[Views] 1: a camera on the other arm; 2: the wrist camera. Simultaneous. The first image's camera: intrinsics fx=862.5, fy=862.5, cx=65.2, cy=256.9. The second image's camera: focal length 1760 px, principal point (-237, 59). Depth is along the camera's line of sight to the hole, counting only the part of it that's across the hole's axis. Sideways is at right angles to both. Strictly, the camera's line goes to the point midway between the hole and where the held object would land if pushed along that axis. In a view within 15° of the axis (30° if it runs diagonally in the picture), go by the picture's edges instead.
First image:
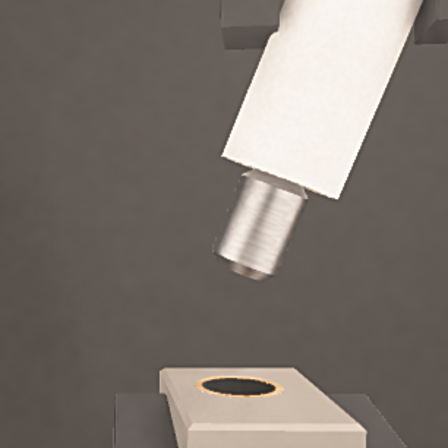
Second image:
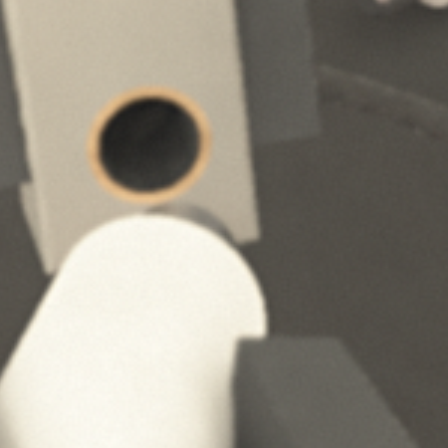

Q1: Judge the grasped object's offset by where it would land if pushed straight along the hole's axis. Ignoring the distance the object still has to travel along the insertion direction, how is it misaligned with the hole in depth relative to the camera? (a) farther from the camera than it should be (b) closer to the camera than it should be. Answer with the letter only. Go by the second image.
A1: a
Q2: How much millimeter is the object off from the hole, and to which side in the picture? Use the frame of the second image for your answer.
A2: 2 mm to the left
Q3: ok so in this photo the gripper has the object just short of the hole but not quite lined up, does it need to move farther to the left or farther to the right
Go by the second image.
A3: farther to the right
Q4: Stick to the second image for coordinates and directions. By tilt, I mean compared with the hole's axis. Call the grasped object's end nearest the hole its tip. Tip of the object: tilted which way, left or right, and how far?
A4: 18° to the right
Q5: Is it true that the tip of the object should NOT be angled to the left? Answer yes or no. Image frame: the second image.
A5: no
